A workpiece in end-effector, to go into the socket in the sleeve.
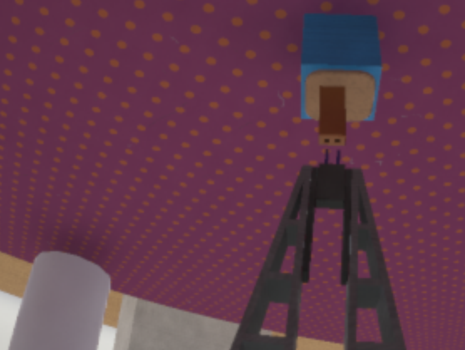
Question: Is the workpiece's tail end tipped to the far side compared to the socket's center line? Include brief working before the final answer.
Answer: If it were straight, the workpiece would be seen about 53° from end-on
It's seen about 46° from end-on
Its tail end leans 53 - 46 = 7° to the near side, so its tip points to the far side
So: no

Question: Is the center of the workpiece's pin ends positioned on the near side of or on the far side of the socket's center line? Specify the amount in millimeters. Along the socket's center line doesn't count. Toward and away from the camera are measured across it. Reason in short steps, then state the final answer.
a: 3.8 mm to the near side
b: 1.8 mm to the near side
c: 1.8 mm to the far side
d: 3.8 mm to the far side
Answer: Tip at (332, 150), socket at (332, 141)
Gap along the axis ≈ 6.6 mm
Pushed straight in, it lands at (332, 133)
Its miss has a component of 7.3 px to the near side
Scale that way ≈ 1.94 px/mm
Offset = 7.3 / 1.94 = 3.8 mm
So: a
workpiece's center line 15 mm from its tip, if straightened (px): (332, 191)
